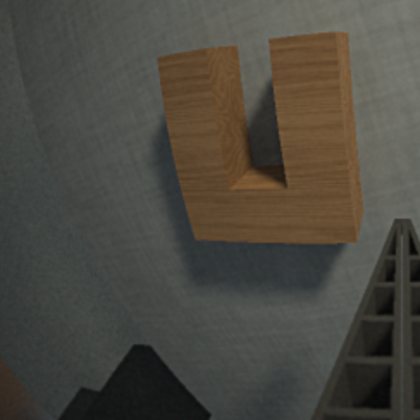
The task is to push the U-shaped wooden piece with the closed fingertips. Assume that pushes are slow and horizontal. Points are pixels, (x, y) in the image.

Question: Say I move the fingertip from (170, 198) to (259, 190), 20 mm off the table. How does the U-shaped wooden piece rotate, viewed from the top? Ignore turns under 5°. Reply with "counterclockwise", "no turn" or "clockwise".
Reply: counterclockwise
